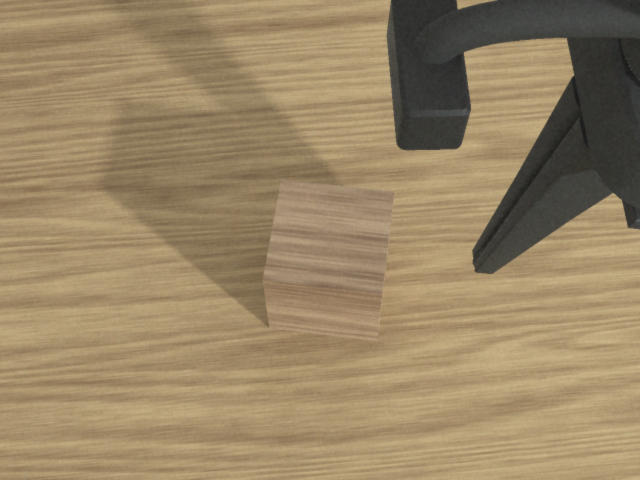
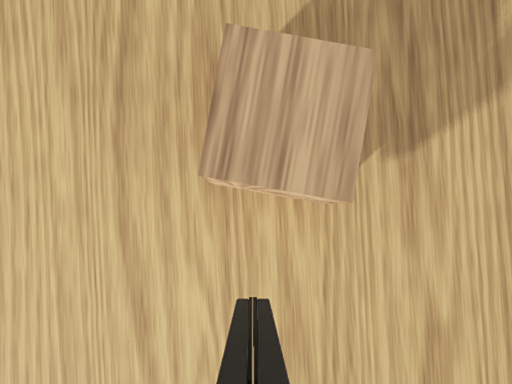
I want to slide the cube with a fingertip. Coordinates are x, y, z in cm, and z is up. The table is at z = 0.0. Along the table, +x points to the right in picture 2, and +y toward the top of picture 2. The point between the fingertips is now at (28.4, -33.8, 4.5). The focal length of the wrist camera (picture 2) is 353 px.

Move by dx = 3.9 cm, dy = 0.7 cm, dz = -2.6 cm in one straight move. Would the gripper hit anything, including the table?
No
